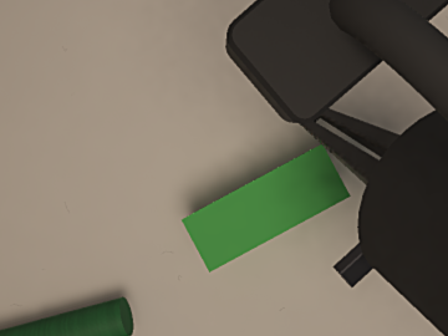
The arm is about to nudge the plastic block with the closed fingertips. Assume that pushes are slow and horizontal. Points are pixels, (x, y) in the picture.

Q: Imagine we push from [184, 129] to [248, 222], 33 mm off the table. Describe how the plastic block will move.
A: It slides, and turns counterclockwise by about 30° (seen from above).
